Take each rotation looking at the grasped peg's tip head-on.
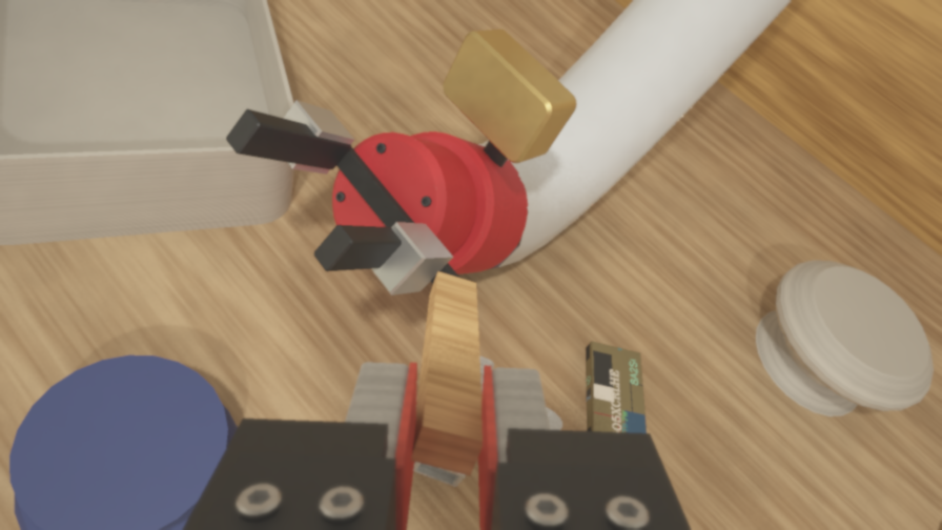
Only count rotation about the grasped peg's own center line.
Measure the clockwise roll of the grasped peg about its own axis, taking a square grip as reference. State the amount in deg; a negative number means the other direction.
-16
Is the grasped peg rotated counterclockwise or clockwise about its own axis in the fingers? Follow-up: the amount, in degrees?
Counterclockwise, 16°
